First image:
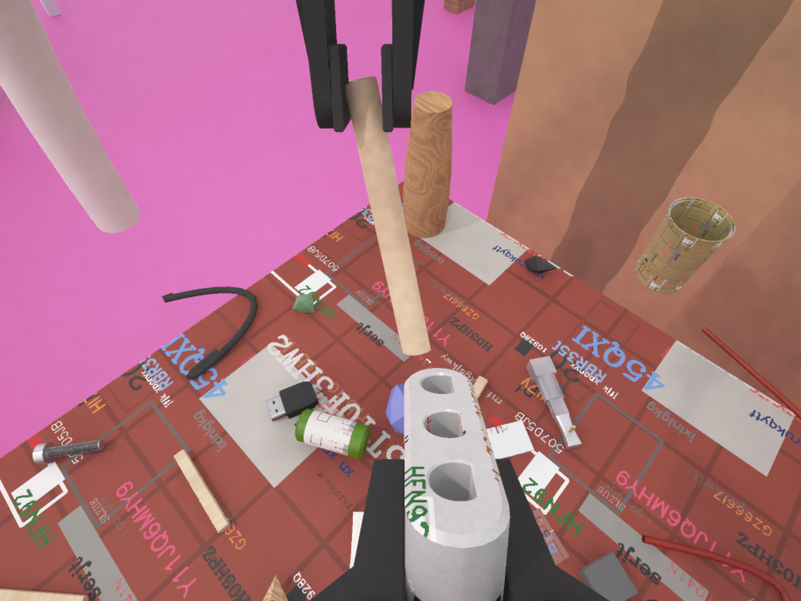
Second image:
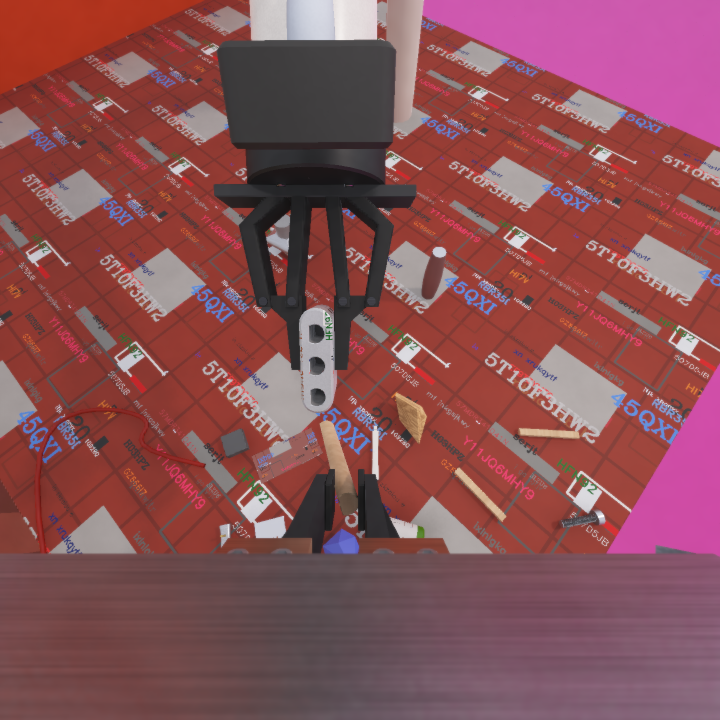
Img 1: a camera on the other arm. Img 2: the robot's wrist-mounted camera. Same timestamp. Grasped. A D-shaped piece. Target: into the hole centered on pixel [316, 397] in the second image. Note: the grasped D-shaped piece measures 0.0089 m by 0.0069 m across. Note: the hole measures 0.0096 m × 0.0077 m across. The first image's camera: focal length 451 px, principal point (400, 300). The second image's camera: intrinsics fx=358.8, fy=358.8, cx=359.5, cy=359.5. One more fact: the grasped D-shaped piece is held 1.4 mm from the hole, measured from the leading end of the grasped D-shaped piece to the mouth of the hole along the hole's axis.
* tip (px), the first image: (418, 348)
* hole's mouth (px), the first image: (441, 382)
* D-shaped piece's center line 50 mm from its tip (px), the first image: (379, 162)
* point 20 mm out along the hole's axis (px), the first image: (442, 304)
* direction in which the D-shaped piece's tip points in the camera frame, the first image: [0.20, 0.93, 0.30]
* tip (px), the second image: (326, 428)
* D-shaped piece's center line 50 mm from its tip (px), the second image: (339, 477)
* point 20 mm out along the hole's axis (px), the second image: (311, 410)
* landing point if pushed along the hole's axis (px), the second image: (326, 427)
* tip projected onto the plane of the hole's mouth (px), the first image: (418, 353)

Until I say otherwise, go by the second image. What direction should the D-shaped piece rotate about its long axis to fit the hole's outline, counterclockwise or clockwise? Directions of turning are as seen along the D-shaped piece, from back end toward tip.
clockwise

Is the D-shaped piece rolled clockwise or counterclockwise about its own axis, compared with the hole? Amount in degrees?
counterclockwise, 14°

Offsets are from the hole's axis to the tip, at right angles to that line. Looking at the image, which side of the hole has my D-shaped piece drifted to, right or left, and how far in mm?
Right, 9.4 mm

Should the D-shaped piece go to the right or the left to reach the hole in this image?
The left

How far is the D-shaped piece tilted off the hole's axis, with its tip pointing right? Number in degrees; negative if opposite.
-11

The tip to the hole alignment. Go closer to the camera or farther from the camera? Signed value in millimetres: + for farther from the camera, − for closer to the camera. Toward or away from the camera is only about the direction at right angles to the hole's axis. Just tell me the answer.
-14.5

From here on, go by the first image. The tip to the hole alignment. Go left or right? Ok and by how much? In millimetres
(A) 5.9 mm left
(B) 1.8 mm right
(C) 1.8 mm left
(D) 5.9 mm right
D

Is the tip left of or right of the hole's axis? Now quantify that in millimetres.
left, 5.9 mm
